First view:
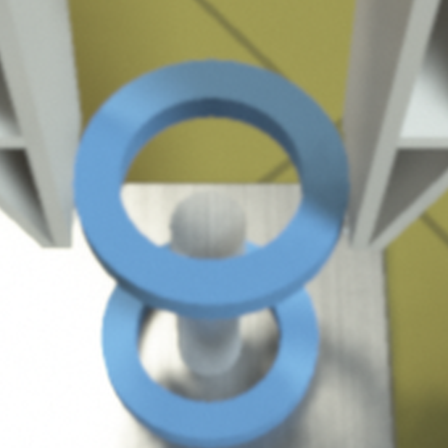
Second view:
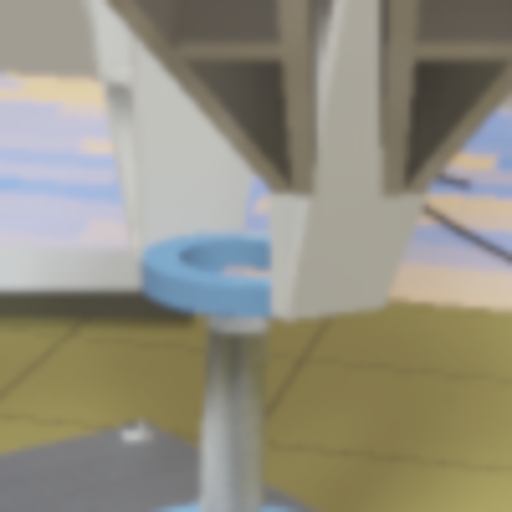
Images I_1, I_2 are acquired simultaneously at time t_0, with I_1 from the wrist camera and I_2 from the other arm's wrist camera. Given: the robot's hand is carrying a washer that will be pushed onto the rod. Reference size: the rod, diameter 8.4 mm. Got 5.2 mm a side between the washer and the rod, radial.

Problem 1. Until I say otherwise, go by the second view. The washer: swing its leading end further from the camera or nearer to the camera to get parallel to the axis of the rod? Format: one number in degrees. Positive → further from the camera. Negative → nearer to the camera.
-0.1

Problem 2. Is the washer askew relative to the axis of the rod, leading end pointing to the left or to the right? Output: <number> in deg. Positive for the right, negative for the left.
-0.1
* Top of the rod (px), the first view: (208, 225)
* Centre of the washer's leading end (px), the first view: (211, 195)
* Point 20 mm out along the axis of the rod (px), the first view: (207, 131)
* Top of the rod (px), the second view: (238, 323)
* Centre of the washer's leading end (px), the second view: (247, 288)
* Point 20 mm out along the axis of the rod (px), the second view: (243, 177)
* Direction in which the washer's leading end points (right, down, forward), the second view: [-0.05, 0.97, 0.23]
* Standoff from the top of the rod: 4.9 mm
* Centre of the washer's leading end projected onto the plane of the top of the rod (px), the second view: (246, 323)
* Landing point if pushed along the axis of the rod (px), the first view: (211, 215)
